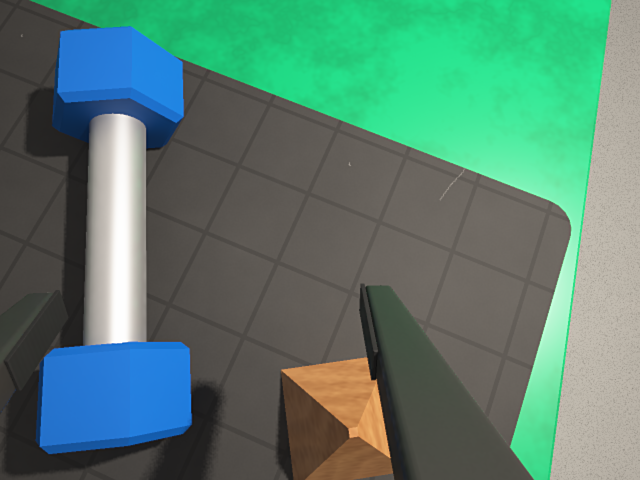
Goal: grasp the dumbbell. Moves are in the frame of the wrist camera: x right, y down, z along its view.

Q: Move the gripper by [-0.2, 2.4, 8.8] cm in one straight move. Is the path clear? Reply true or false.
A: false
